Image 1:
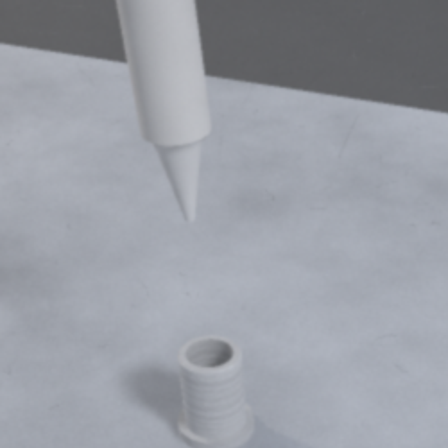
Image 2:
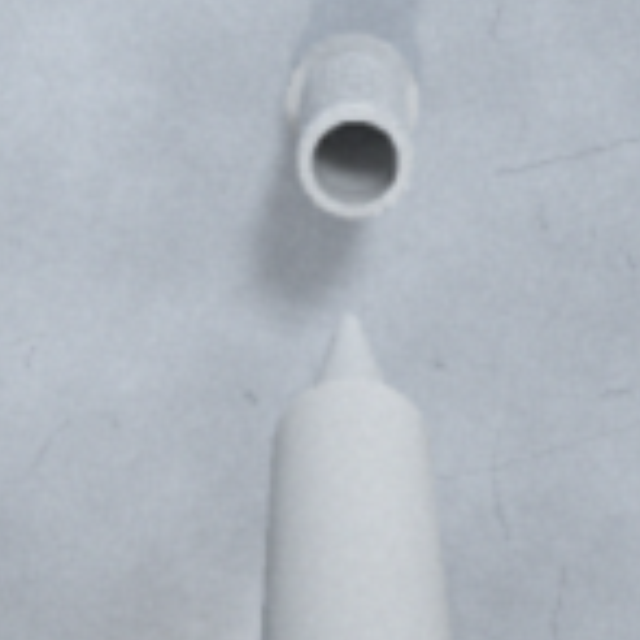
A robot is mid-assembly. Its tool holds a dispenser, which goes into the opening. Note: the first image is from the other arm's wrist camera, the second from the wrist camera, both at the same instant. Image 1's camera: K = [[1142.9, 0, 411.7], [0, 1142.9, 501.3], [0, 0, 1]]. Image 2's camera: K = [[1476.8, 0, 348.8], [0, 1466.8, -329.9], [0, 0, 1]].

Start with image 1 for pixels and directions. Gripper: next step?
Swing the dispenser's rear end 3 degrees to the right and 2 degrees nearer to the camera, pivoting on its tip. Shift the dispenser 1.6 mm to the right and 2.9 mm nearer to the camera. Then push it straight in.
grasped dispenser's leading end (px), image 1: (189, 219)
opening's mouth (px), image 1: (209, 353)
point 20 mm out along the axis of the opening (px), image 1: (203, 285)
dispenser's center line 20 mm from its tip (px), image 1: (176, 136)
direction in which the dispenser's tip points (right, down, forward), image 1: [0.01, 0.74, 0.67]
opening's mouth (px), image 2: (355, 163)
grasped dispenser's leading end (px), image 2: (348, 322)
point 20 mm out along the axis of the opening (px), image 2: (358, 230)
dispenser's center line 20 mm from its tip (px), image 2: (351, 441)
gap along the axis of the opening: 36.0 mm
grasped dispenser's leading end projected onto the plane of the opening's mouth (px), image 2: (344, 184)
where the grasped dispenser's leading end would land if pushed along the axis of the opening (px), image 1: (202, 346)
